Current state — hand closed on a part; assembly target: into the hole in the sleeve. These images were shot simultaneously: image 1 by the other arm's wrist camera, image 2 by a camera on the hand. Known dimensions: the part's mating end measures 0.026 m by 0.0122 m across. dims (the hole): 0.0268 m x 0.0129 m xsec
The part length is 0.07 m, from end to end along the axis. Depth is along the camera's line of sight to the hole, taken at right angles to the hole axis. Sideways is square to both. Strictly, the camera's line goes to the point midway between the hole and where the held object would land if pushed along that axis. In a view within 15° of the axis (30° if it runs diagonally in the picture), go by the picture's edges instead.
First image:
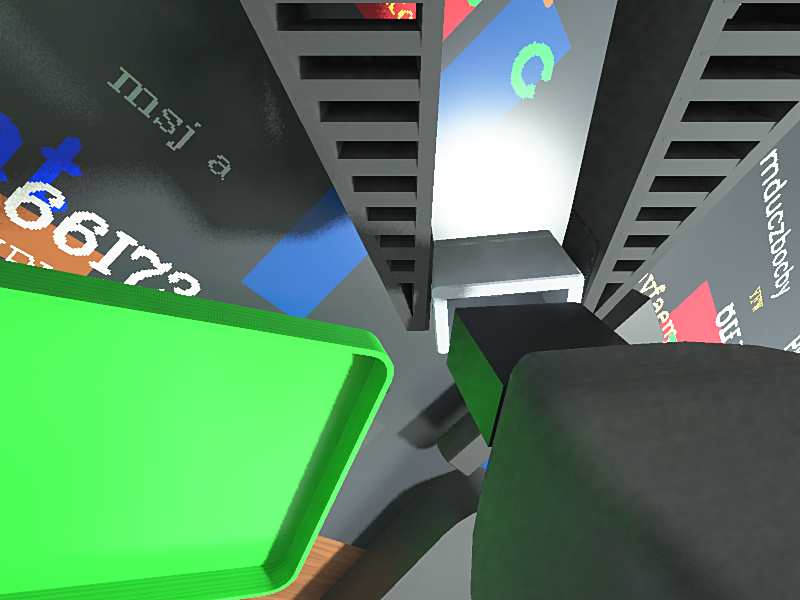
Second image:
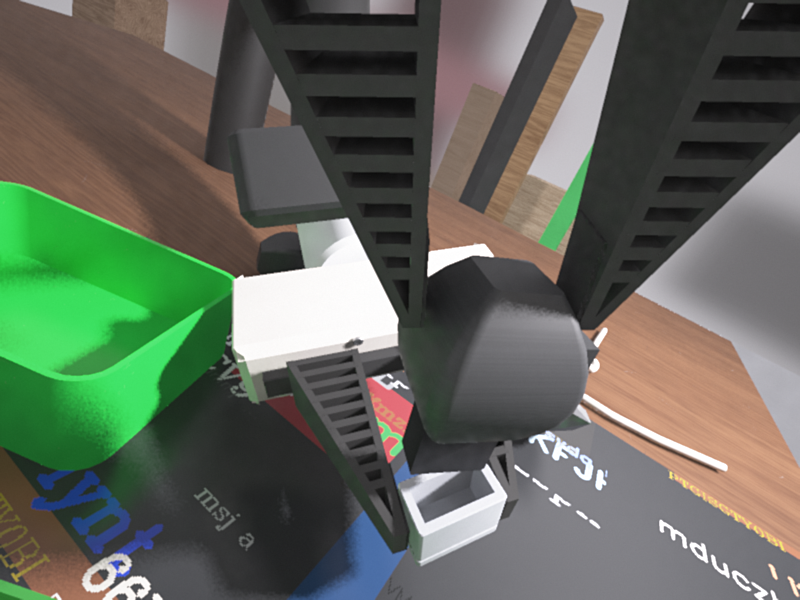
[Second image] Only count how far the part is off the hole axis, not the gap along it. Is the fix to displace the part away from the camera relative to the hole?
No

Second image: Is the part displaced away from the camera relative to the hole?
Yes

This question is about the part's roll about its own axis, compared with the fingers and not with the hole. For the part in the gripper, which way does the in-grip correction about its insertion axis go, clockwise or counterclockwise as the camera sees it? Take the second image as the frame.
clockwise

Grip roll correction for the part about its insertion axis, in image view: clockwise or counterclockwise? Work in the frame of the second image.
clockwise

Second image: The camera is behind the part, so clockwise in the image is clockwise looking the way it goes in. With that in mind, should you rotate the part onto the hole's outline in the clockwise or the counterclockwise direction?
Rotate it in the counterclockwise direction.

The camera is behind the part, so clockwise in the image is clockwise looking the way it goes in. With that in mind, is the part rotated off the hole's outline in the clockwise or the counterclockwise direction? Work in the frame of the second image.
It's rotated off in the clockwise direction.

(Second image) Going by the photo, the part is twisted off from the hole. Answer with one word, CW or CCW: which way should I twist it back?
CCW

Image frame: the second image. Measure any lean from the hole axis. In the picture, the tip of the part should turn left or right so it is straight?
right

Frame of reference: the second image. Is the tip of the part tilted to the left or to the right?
The tip is tilted to the left.

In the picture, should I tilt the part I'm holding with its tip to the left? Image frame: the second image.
No

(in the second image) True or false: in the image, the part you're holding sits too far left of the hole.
True

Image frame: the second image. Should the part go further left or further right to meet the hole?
right

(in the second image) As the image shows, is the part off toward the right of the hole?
No

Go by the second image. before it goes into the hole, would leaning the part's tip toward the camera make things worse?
yes

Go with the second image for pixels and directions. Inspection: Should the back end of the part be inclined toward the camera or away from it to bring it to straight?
The back end should be inclined 9° toward the camera.
